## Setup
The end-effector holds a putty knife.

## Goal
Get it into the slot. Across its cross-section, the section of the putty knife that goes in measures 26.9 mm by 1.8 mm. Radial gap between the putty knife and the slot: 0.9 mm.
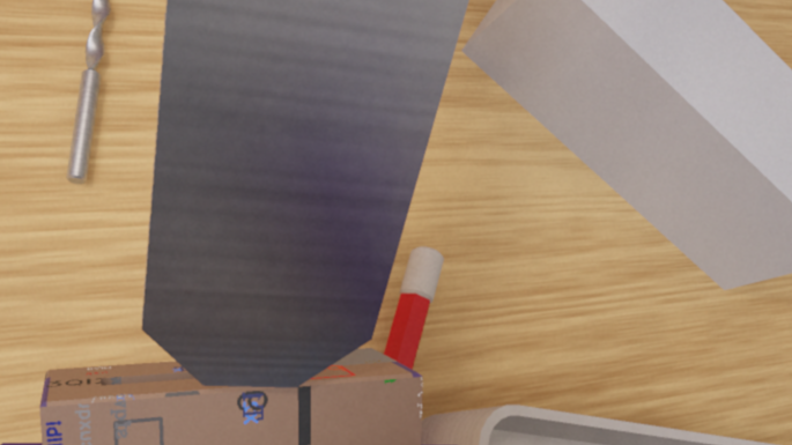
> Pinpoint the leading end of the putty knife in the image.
(249, 384)

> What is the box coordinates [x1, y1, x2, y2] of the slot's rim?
[100, 363, 318, 385]

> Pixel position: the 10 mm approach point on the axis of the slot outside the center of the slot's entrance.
(209, 299)

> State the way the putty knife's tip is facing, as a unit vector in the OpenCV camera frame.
[-0.16, 0.83, 0.53]

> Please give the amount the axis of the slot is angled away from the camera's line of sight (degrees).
75.7

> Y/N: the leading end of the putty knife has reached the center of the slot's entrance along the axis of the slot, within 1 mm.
Yes

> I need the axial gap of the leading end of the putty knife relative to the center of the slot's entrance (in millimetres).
0.8

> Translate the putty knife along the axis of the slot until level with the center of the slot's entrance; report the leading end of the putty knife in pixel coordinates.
(249, 390)

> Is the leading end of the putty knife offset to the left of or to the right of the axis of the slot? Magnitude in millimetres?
4.8 mm right

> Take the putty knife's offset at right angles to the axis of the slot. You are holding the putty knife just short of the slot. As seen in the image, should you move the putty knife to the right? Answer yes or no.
No

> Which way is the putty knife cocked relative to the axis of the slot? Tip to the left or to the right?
Left

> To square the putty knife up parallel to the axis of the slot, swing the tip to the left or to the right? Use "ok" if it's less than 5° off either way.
Right

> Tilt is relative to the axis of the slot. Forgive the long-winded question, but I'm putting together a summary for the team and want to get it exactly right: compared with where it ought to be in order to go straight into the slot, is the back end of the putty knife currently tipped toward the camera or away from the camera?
Toward

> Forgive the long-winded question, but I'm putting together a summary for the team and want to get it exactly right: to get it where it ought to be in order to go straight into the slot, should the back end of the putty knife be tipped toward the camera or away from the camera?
Away

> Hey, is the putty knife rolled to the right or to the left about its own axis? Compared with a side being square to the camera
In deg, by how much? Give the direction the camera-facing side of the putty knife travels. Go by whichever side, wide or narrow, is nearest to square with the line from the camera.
14.2° right

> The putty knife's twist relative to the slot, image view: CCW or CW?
CW

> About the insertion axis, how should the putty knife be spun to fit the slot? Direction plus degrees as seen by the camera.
CCW 3.7°

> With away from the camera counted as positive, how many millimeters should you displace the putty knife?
8.9 mm

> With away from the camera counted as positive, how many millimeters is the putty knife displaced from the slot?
-8.9 mm

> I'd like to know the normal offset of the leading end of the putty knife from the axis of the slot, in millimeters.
10.1
